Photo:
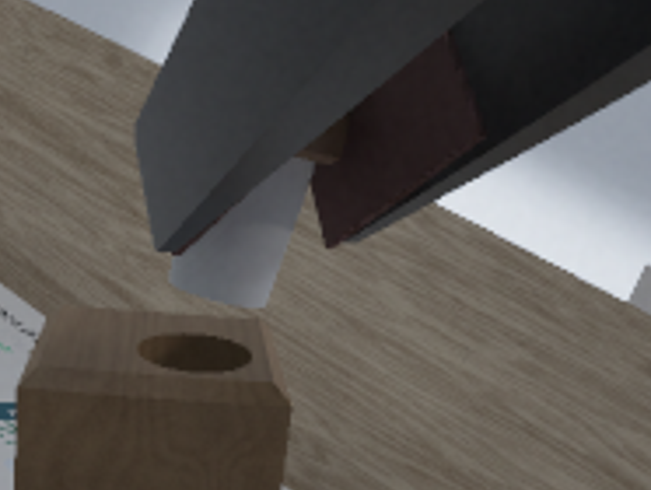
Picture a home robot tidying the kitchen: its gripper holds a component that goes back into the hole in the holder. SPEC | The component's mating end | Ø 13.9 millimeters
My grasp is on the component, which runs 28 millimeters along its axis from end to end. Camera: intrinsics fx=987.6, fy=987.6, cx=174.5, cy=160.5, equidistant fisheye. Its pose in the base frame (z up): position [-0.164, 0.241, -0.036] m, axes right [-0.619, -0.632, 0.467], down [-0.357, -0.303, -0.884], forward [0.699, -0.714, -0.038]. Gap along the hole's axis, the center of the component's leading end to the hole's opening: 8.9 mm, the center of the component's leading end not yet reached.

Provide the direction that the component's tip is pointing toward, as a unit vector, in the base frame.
[-0.15, -0.18, -0.97]

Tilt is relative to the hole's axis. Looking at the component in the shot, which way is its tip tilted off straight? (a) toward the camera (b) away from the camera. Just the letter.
a

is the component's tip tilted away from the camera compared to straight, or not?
no

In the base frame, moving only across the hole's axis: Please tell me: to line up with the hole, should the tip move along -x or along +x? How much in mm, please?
4.1 mm +x

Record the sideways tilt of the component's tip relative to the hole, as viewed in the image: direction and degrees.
Left, 10°

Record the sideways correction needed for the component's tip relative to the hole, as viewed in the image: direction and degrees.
Right, 10°

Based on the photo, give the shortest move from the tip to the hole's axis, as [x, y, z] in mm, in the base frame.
[4.1, -1.4, -0.4]

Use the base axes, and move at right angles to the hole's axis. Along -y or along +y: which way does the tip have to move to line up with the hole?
-y

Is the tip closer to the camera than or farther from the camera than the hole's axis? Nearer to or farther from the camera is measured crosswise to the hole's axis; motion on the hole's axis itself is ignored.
Closer

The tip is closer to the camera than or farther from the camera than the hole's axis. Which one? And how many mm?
3.9 mm closer

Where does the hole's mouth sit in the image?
(194, 352)

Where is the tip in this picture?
(217, 292)

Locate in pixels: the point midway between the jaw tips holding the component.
(242, 192)

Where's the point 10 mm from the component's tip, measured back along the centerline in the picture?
(239, 209)

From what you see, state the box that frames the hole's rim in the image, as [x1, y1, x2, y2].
[137, 333, 252, 372]

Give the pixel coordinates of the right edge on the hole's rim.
(252, 356)

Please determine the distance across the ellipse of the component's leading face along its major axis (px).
100

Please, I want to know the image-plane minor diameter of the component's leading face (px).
17

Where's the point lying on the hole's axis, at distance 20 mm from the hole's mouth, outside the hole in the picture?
(207, 191)

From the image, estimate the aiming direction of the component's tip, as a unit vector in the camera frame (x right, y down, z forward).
[-0.25, 0.97, 0.06]

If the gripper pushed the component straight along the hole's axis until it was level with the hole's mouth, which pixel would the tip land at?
(211, 364)
